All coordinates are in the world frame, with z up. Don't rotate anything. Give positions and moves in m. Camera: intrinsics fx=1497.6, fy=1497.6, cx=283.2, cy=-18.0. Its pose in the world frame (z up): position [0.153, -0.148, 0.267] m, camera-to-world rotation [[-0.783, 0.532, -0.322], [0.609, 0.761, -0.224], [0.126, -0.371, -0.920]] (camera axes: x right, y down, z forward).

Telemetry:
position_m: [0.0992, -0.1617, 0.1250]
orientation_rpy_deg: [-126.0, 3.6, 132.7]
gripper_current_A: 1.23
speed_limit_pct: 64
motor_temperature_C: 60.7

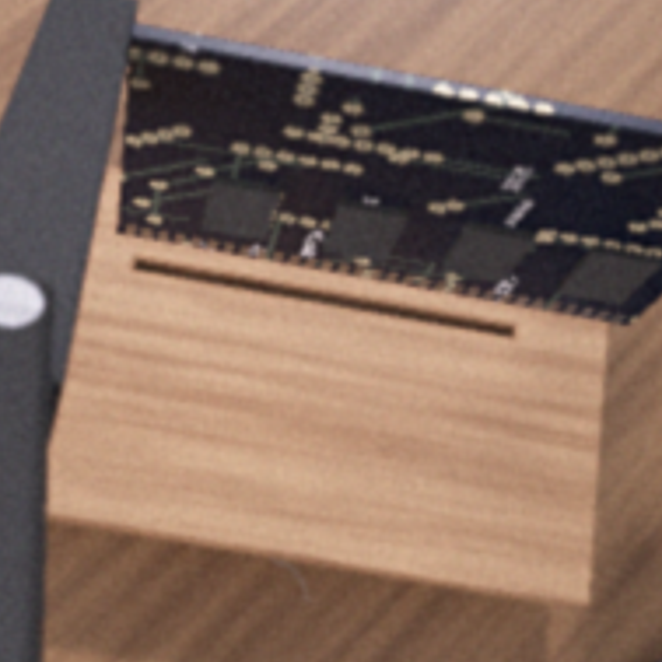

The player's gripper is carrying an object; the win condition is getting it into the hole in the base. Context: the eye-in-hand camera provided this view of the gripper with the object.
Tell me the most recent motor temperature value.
60.7 C
